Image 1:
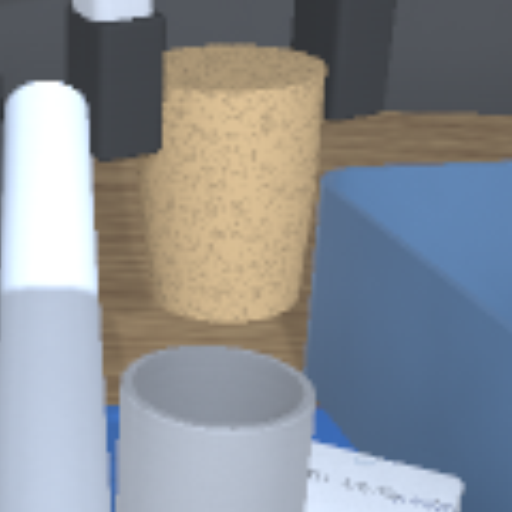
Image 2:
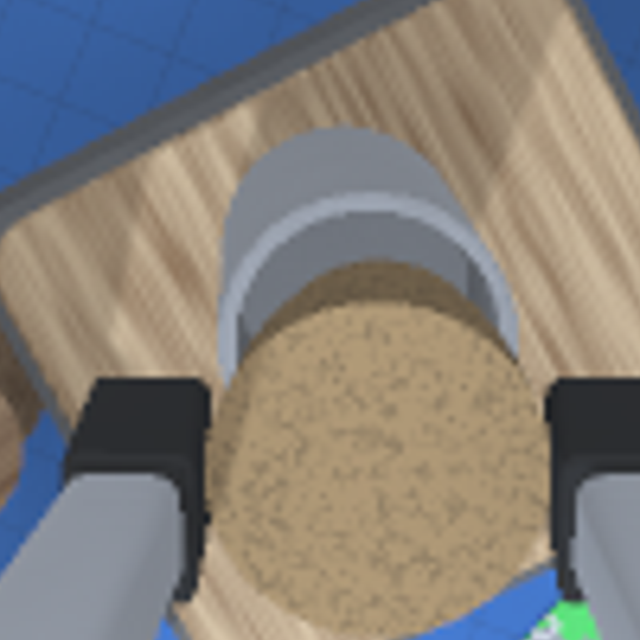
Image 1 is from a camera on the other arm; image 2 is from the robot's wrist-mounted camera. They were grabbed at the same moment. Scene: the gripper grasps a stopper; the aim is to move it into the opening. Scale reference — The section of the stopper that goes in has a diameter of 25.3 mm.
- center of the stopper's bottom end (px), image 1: (224,291)
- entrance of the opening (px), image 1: (217,384)
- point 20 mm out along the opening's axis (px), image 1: (225,262)
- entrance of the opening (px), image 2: (368,341)
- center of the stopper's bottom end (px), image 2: (379,375)
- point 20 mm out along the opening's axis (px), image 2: (381,386)
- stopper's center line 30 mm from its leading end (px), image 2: (378,459)
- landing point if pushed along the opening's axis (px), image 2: (369,342)
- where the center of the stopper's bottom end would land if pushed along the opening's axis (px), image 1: (218,384)

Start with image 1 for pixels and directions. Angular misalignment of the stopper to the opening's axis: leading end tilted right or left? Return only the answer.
right

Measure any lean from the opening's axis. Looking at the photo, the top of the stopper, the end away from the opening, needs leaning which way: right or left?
right
